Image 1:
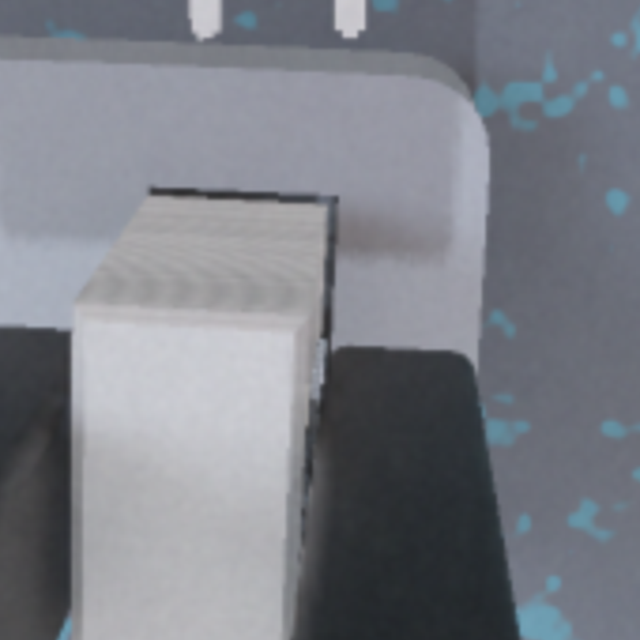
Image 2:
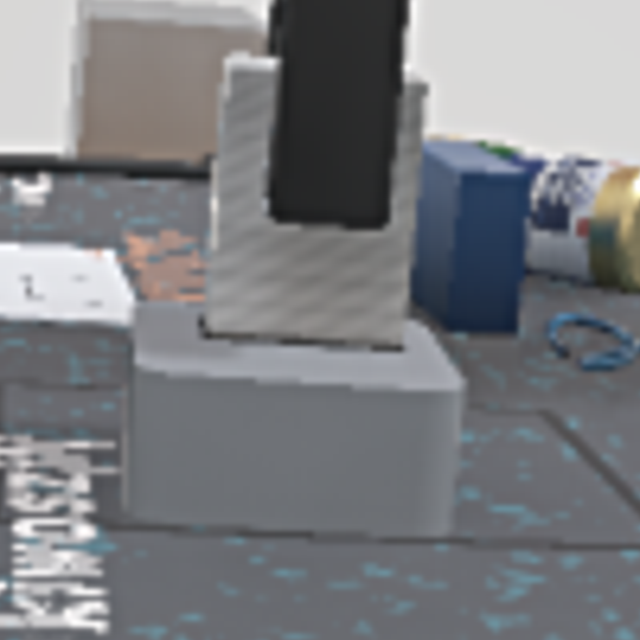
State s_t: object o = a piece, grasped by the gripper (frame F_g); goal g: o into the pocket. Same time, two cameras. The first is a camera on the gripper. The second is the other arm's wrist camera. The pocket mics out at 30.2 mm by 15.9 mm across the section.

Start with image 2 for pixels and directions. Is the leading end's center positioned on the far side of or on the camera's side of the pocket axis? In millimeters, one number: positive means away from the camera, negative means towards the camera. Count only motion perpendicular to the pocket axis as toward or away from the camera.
-0.4
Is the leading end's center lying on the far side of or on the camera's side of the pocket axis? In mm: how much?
camera's side, 0.4 mm
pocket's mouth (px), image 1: (237, 366)
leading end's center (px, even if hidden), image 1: (231, 367)
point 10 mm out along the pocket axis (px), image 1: (227, 399)
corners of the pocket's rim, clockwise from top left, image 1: (148, 186), (338, 195), (323, 537), (142, 528)
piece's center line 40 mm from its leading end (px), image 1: (184, 532)
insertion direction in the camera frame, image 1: [-0.01, -0.20, 0.98]
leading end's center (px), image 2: (301, 334)
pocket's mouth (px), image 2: (300, 335)
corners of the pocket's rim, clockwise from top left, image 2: (198, 318), (393, 331), (406, 352), (202, 338)
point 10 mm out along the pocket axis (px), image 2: (306, 269)
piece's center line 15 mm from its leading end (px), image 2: (309, 236)
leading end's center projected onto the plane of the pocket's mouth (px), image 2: (301, 335)
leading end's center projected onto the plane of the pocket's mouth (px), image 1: (232, 366)
